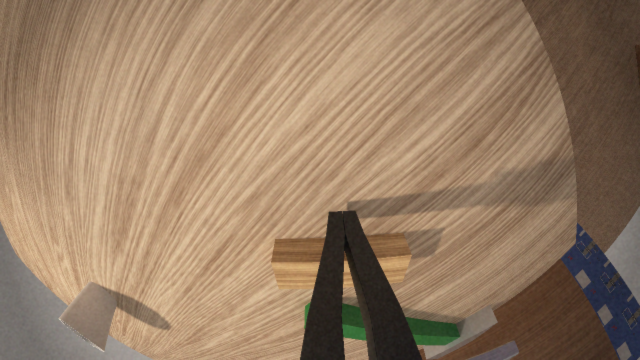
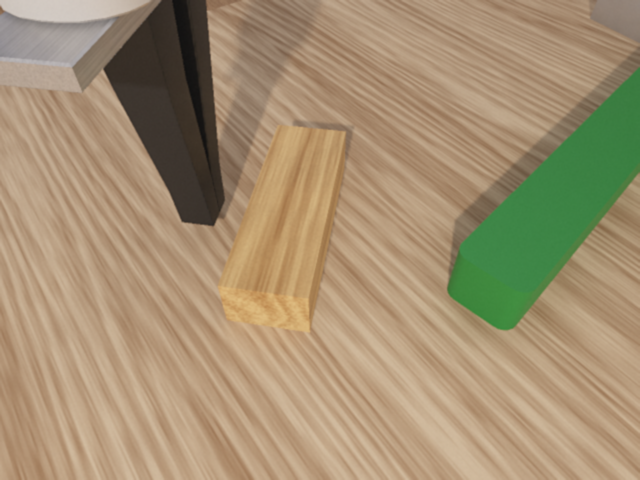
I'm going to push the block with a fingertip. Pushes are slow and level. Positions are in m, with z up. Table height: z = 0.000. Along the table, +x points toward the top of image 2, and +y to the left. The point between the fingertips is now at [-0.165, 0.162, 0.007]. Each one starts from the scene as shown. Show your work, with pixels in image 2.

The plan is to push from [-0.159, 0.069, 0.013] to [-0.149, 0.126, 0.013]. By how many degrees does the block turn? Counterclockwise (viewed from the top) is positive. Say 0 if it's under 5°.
Center of mass: [292, 216]
Path: [443, 187] to [296, 171]
Looking along the push, its line passes 0.022 m right of the center of mass.
Pushing on the right turns it counterclockwise.
Answer: 28

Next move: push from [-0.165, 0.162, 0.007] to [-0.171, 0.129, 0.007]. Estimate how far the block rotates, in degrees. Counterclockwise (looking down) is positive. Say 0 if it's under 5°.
Center of mass: [292, 216]
Path: [203, 210] to [286, 220]
The line of the push goes through the center of mass.
That leaves almost no lever to turn it.
Answer: 0

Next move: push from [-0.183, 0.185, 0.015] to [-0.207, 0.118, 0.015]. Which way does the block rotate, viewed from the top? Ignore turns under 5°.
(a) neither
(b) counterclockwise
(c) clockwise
Center of mass: [292, 216]
Path: [126, 231] to [316, 287]
Looking along the push, its line passes 0.031 m right of the center of mass.
Pushing on the right turns it counterclockwise.
Answer: b

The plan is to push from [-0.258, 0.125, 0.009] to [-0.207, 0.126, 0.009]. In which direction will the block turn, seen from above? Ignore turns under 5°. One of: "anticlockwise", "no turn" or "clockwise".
Center of mass: [292, 216]
Path: [286, 459] to [290, 298]
The line of the push goes through the center of mass.
That leaves almost no lever to turn it.
Answer: no turn

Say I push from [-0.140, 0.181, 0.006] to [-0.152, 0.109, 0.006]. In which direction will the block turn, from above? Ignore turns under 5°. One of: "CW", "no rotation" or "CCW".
Center of mass: [292, 216]
Path: [168, 170] to [338, 189]
Looking along the push, its line passes 0.022 m left of the center of mass.
Pushing on the left turns it clockwise.
Answer: CW
